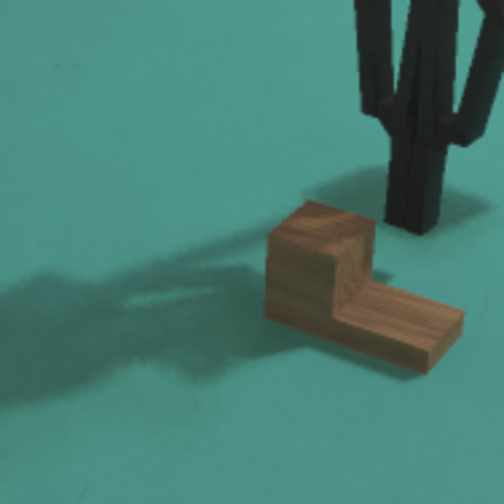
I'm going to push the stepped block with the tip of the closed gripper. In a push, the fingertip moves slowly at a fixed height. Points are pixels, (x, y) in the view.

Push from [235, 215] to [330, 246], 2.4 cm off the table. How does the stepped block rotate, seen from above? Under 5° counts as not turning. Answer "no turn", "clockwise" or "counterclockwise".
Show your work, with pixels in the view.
In the view, it goes mostly right.
The center of mass is at [341, 285]. Projected to the push's height, it's at [342, 269].
The push's line passes above the center of mass.
Pushing right, above the center of mass, turns it clockwise.
Answer: clockwise
